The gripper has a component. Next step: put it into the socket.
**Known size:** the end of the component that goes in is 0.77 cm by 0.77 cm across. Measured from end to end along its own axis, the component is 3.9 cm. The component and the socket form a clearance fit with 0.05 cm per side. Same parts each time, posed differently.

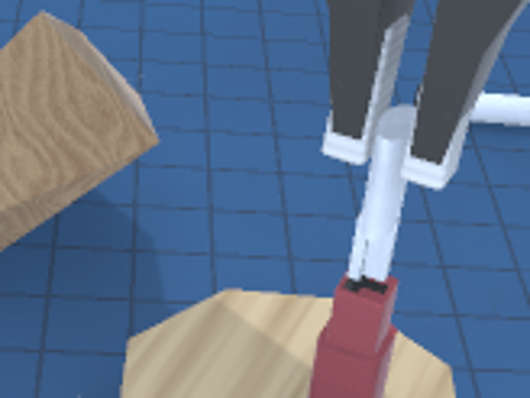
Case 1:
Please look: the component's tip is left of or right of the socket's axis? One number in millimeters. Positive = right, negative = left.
0.0

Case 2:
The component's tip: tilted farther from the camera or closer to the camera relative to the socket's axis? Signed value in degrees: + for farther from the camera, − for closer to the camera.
0
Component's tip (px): [369, 273]

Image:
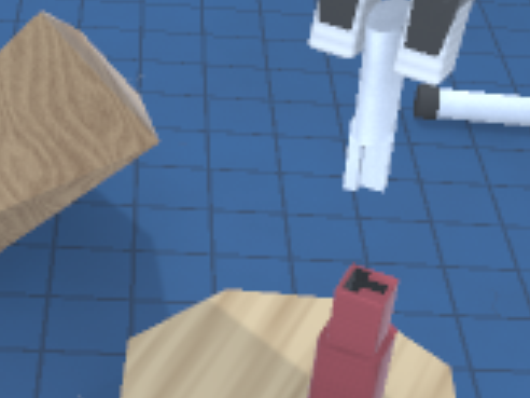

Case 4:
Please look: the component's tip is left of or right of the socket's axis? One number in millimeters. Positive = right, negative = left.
-4.0

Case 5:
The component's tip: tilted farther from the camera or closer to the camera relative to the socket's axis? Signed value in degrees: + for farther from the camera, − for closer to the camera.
2
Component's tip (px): [367, 184]

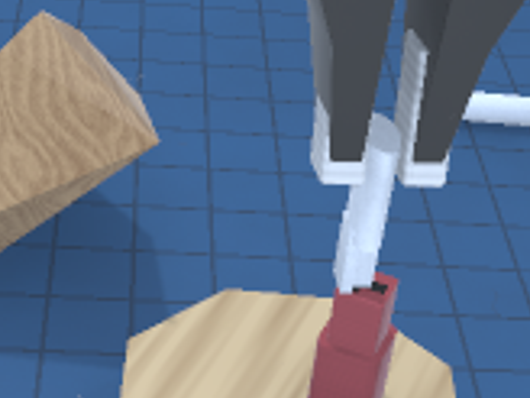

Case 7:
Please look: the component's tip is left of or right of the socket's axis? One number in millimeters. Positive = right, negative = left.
-3.1

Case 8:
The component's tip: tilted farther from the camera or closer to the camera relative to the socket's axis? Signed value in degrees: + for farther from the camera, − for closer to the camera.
0
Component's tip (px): [353, 282]

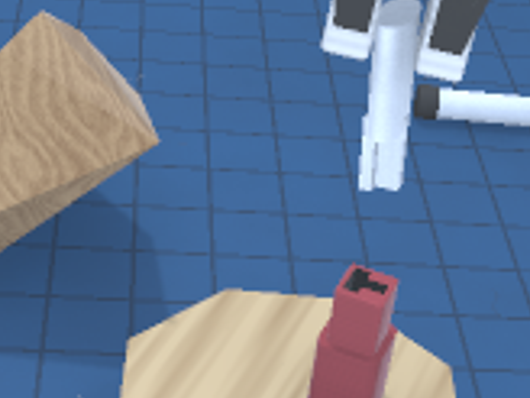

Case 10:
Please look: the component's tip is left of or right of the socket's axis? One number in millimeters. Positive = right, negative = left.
-1.0

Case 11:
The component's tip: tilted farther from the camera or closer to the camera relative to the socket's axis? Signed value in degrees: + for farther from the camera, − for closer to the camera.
-1
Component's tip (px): [382, 184]

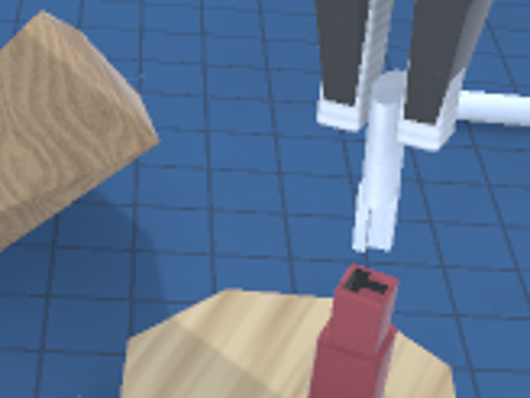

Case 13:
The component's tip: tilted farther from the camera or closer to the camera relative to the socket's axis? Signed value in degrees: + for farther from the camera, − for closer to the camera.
-1
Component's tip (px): [374, 244]

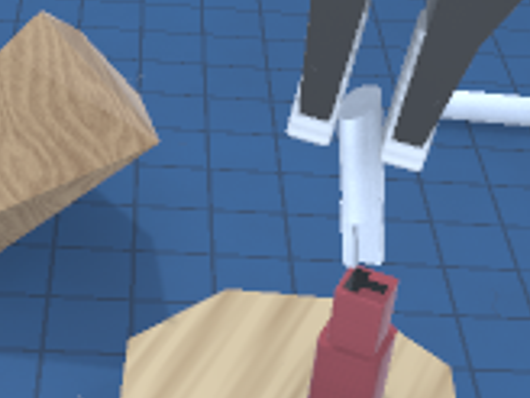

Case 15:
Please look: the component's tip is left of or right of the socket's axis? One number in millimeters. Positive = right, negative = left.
-1.2

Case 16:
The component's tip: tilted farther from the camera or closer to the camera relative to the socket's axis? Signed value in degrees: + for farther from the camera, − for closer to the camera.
-1
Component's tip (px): [366, 259]

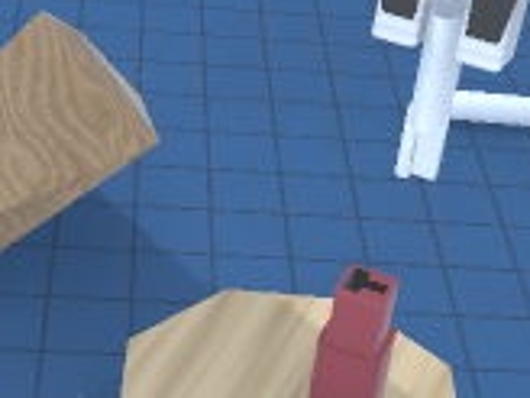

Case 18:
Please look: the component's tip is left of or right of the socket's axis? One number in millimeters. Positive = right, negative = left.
5.9

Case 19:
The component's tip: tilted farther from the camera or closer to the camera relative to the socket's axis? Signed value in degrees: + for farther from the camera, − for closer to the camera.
0
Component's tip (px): [418, 172]

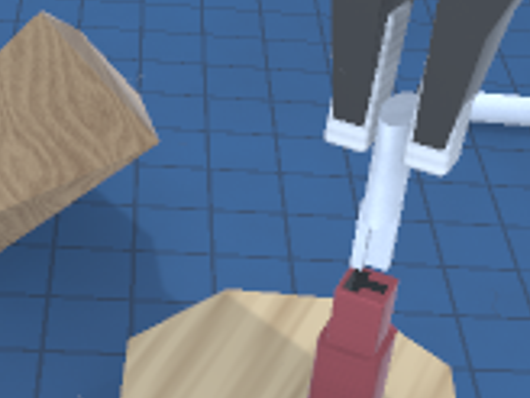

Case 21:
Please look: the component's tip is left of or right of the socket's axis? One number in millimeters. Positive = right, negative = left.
0.1

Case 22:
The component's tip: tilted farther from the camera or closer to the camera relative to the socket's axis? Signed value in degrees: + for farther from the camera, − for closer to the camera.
0
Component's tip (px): [372, 263]
